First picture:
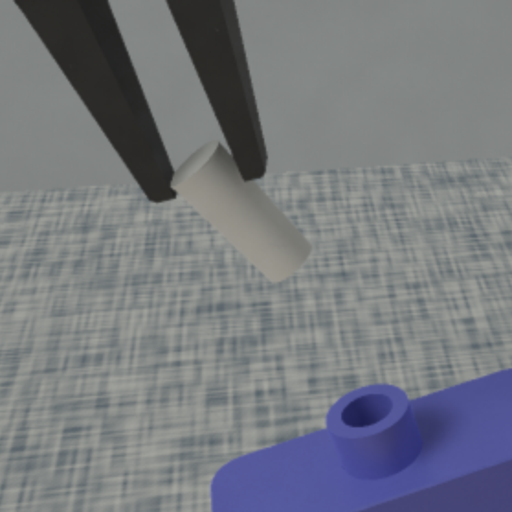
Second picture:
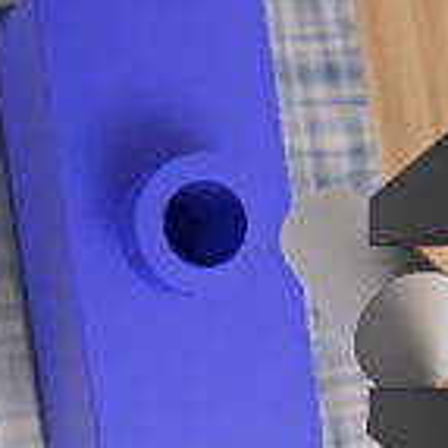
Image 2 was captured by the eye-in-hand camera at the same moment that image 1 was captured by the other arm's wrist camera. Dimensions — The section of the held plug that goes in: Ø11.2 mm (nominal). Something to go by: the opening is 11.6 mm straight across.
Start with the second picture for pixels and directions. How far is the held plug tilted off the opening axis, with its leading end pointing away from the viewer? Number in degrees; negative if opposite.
5
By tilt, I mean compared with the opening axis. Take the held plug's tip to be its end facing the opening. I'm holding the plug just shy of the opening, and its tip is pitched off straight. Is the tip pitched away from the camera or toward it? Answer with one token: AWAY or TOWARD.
AWAY
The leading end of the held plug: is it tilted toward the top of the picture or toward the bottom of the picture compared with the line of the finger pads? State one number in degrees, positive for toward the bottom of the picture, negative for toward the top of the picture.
-23
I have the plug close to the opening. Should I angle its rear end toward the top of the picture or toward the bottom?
Top
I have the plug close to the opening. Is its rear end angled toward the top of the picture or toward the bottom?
Bottom
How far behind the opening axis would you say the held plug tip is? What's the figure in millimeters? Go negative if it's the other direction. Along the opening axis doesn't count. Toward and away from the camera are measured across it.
2.0
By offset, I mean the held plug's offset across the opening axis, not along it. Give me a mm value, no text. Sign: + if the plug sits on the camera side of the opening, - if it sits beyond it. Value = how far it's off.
-2.0
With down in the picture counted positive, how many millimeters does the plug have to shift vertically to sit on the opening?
-3.9 mm
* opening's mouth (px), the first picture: (366, 410)
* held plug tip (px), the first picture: (291, 262)
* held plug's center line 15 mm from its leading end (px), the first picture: (236, 206)
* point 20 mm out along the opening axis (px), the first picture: (339, 334)
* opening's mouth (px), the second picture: (205, 224)
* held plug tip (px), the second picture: (328, 234)
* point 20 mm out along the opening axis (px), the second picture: (249, 214)
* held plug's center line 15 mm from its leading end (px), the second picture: (375, 288)
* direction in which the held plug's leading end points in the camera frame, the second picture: [-0.31, -0.42, 0.85]
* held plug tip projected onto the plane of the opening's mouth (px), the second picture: (225, 250)
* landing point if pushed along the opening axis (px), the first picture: (351, 421)
